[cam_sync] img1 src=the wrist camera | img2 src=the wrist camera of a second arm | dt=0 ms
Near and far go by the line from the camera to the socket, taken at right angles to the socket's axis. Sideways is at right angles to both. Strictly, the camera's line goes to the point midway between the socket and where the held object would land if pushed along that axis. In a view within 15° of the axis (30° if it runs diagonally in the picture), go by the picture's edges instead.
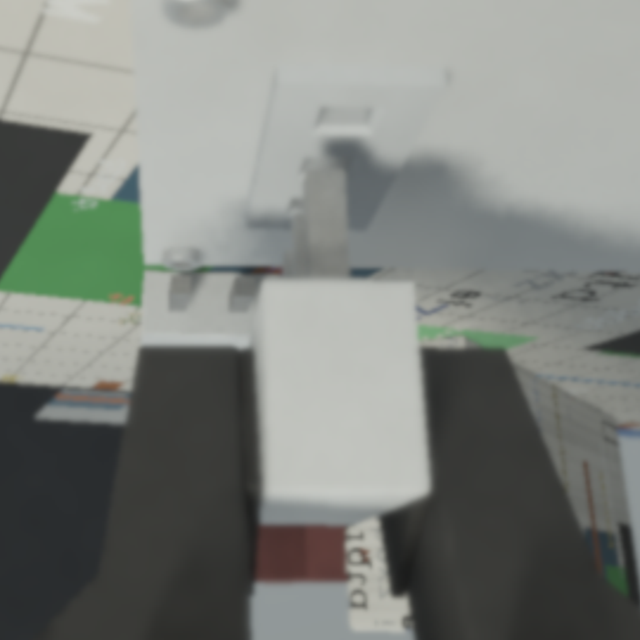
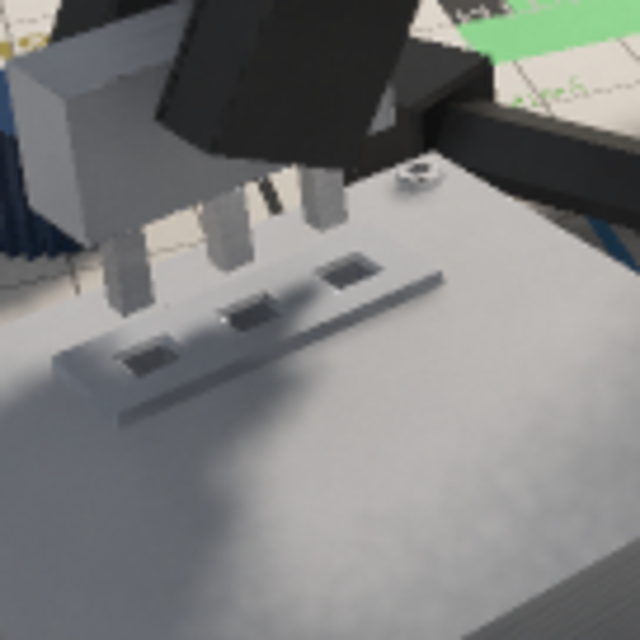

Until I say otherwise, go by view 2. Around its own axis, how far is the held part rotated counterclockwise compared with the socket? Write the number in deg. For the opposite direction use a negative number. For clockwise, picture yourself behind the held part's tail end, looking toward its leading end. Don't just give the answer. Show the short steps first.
Across its leading end, its midline runs from (116, 311) to (339, 215)
Matched to the socket, that would run from (114, 310) to (341, 216)
So it's rolled about 2° counterclockwise
Final answer: 2
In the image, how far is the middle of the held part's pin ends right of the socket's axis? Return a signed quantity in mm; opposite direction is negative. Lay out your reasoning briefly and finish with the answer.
Leading end at (232, 261), socket at (252, 311)
Gap along the axis ≈ 5.8 mm
Pushed straight in, it lands at (238, 306)
Its miss has a component of 13.6 px left
Scale that way ≈ 9.41 px/mm
Offset = 13.6 / 9.41 = 1.4 mm
Final answer: -1.4
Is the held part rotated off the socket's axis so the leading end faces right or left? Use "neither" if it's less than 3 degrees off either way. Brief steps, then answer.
Leading end at (232, 261)
10 mm back along its center line: (221, 183)
If it were straight, that would be at (221, 183)
The difference has a component of 0.0 px left
At about 9.58 px/mm, that's 0.0 / 9.58 = 0.0 mm
Its tail end leans asin(0.0 / 10) = 0° that way
Final answer: neither
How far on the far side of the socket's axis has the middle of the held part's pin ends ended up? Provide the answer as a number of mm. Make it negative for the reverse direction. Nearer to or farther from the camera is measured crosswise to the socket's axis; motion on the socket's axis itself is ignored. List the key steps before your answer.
View 2: leading end at (232, 261), socket at (252, 311)
View 1: leading end at (309, 219), socket at (329, 169)
Let g be the gap along the axis, d the offset away from view 2's camera, and s the offset to the right in view 2
s ≈ -1.4 mm
In view 2 it looks 5.9 mm out along the axis: 0.86 g + 0.51 d = 5.9
In view 1 it looks -2.3 mm across the axis (right is positive): -0.82 d + 0.57 s = -2.3
Solving: g = 5.8 mm, d = 1.8 mm
Final answer: 1.8
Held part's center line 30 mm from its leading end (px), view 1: (321, 509)
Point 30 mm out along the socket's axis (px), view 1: (342, 448)
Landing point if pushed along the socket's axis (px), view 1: (307, 170)
